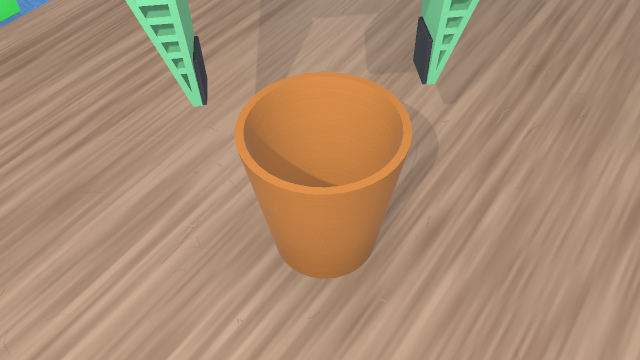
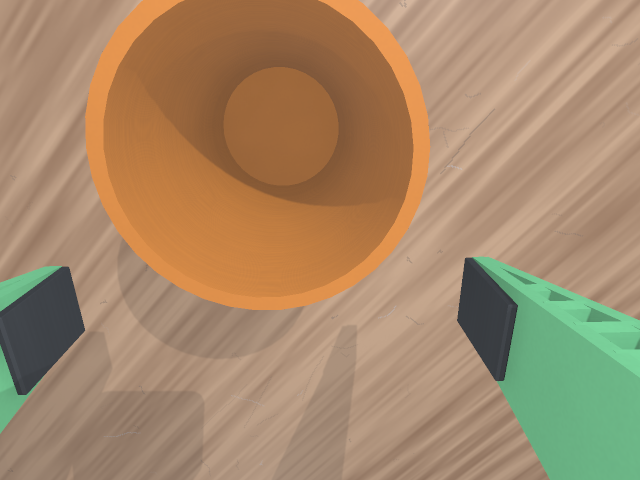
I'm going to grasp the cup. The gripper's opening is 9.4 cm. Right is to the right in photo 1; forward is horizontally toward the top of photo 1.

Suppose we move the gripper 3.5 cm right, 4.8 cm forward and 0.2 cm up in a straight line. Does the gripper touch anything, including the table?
No
